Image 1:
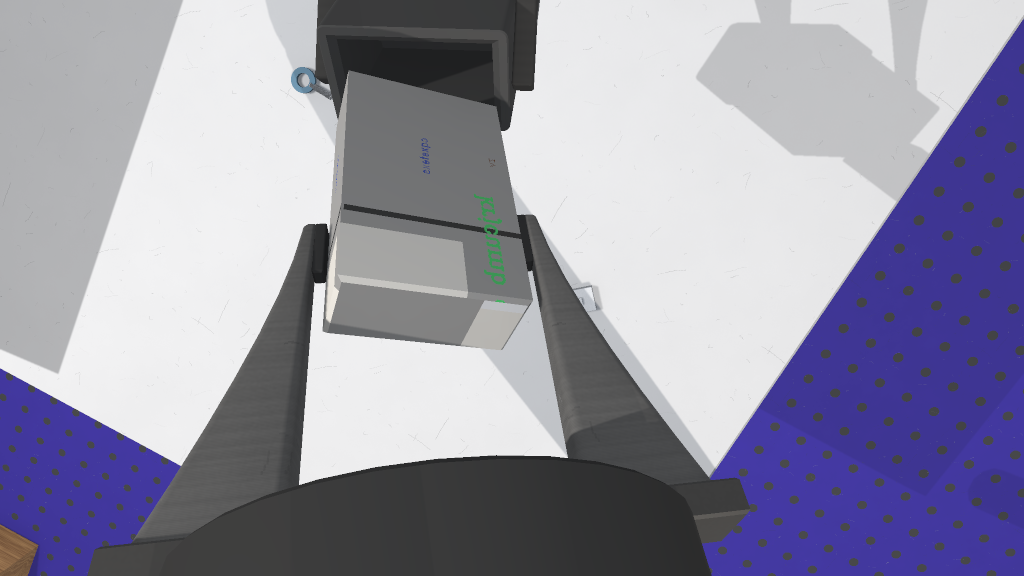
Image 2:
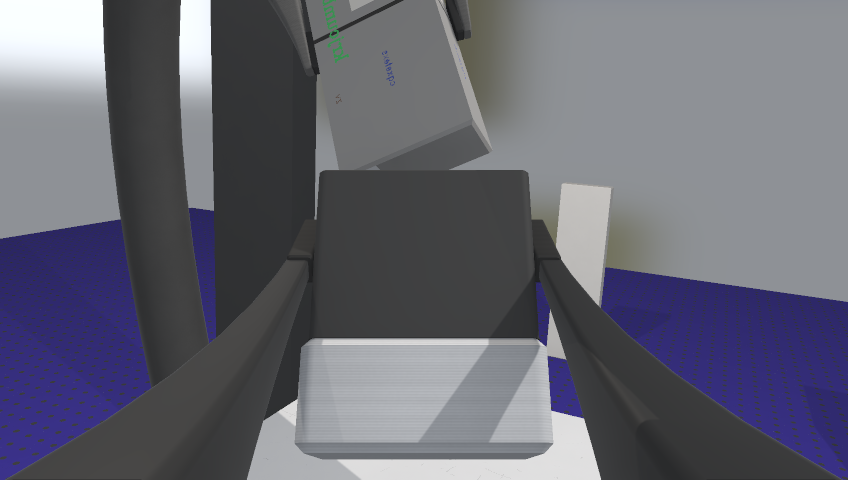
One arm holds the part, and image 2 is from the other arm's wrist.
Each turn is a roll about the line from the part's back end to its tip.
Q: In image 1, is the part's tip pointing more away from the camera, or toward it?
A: Away

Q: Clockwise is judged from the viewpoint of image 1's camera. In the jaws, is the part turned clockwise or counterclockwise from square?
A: Clockwise

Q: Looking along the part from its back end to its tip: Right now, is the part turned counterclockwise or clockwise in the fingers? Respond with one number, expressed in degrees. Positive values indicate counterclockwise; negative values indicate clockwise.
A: -17
